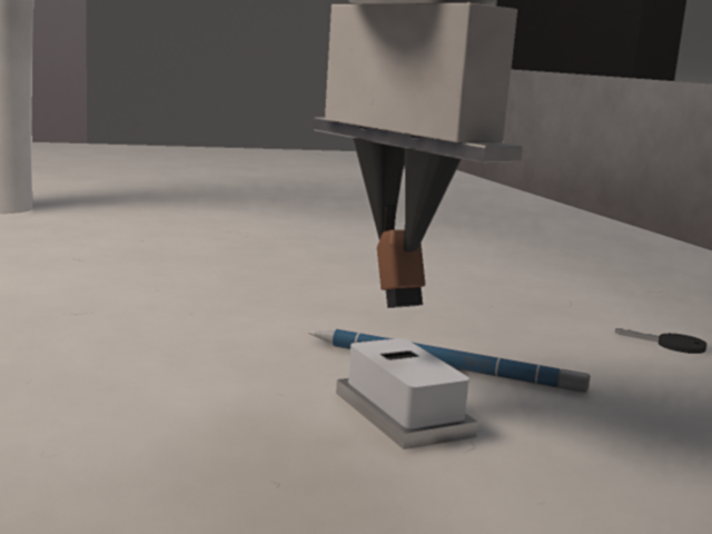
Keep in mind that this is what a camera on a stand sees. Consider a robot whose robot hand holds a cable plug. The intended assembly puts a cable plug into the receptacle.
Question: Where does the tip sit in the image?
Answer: [405, 306]

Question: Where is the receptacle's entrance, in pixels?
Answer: [399, 355]

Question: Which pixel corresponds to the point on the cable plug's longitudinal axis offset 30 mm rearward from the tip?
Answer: [398, 236]

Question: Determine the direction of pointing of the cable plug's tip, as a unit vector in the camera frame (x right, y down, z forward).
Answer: [0.10, 0.99, -0.08]

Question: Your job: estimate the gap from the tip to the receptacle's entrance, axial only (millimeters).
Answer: 22.0 mm

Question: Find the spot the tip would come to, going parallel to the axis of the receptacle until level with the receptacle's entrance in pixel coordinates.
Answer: [401, 355]

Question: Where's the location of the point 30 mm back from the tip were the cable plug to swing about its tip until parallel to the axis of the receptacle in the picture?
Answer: [411, 237]

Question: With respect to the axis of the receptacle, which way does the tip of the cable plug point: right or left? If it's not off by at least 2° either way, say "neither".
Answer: Right

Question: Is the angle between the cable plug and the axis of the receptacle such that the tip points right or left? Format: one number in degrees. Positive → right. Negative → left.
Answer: 11

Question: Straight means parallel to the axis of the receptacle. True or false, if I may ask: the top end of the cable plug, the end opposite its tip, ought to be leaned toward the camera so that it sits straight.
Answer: True

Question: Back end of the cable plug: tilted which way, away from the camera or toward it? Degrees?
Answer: Away from the camera, 18°

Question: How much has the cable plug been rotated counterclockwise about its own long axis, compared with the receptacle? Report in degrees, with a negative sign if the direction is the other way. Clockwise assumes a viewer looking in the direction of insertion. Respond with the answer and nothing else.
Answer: 9
